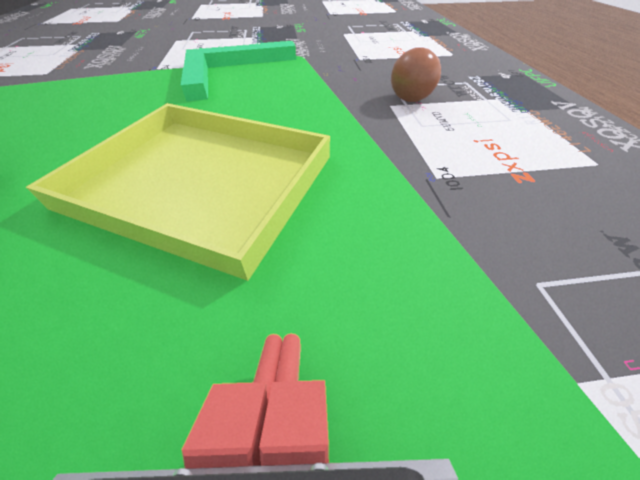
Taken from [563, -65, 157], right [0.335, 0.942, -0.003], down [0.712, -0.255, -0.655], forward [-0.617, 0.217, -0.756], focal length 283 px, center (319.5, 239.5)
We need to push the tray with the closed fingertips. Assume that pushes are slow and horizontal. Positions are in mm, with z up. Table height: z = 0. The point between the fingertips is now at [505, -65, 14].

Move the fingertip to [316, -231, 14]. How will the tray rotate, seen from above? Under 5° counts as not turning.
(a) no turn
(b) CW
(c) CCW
a

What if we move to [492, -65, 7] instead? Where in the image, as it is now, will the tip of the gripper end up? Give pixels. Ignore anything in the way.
[277, 326]

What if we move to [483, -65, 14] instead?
[272, 306]

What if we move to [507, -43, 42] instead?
[325, 308]

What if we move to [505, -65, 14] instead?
[283, 344]

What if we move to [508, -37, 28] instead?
[337, 319]

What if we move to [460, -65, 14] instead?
[264, 274]

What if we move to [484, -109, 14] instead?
[190, 334]
